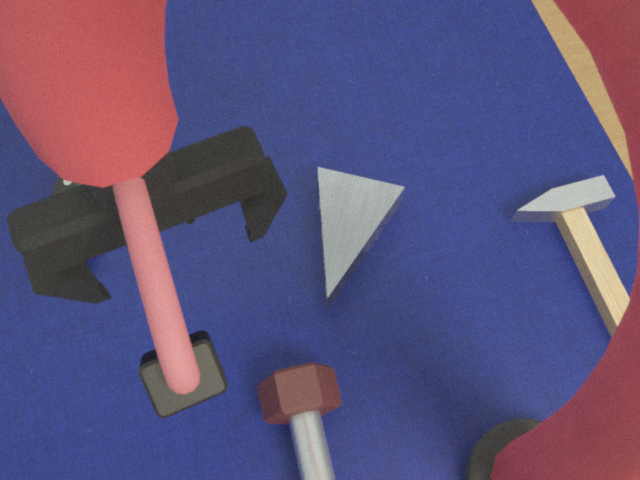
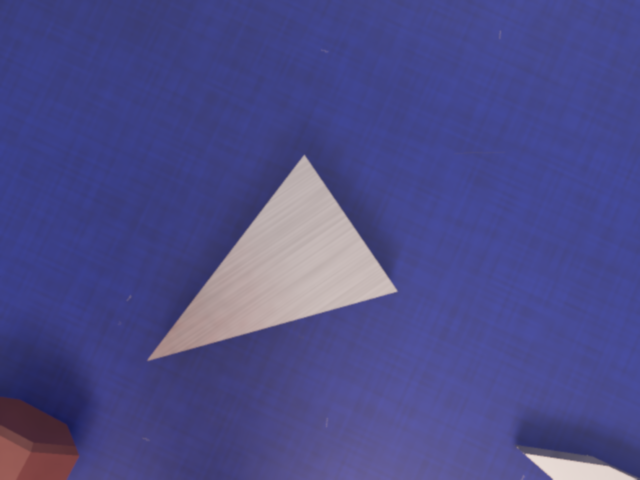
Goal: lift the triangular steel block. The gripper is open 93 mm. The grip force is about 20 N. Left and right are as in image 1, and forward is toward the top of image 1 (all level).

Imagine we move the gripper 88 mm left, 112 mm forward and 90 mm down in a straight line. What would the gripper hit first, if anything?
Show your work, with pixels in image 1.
Path of the gripper's tip: (180, 266) to (108, 182)
Height above the table: 134 mm to 43 mm
Nothing is in the way.
Answer: Nothing
